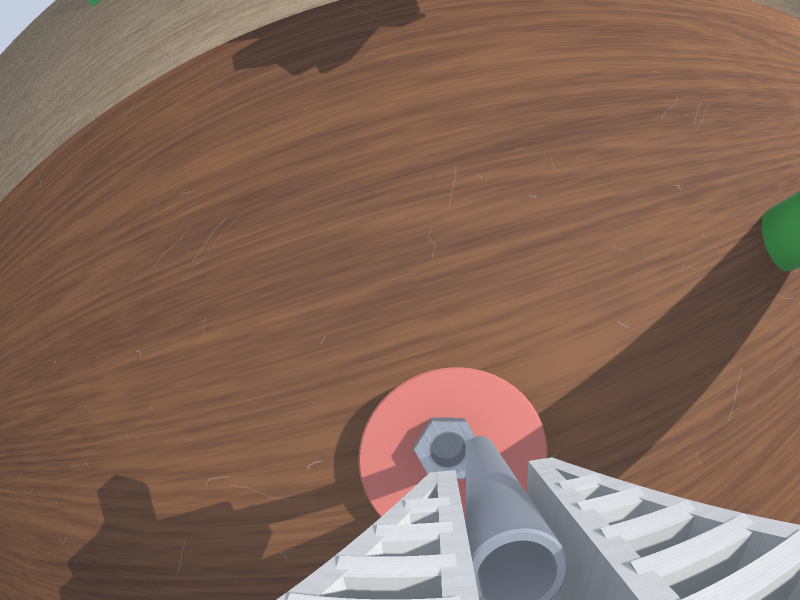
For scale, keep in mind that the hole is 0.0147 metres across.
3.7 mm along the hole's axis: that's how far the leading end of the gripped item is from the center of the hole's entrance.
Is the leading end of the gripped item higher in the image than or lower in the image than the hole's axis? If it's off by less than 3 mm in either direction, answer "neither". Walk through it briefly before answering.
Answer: Tip at [479, 450], hole at [448, 450]
Gap along the axis ≈ 3.7 mm
Pushed straight in, it lands at [478, 448]
Its miss has a component of 1.6 px toward the top of the picture
Scale that way ≈ 2.35 px/mm
Offset = 1.6 / 2.35 = 0.7 mm
Answer: neither

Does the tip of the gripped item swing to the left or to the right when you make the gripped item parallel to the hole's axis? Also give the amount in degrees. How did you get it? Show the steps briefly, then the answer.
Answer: Tip at [479, 450]
50 mm back along its center line: [487, 473]
If it were straight, that would be at [503, 487]
The difference has a component of 16.1 px to the left
At about 3.67 px/mm, that's 16.1 / 3.67 = 4.4 mm
Its back end leans asin(4.4 / 50) = 5° that way, so its tip points to the right
Answer: left, 5°

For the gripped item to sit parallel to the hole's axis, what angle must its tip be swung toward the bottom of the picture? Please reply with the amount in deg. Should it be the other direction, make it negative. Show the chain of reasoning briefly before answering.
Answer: Tip at [479, 450]
50 mm back along its center line: [487, 473]
If it were straight, that would be at [503, 487]
The difference has a component of 14.1 px toward the top of the picture
At about 3.46 px/mm, that's 14.1 / 3.46 = 4.1 mm
Its back end leans asin(4.1 / 50) = 5° that way, so its tip points toward the bottom of the picture
Answer: -5
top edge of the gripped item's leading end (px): [480, 435]
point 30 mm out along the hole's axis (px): [452, 469]
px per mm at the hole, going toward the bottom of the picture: 2.3
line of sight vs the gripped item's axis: 8°
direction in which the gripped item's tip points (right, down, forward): [0.18, 0.27, 0.95]
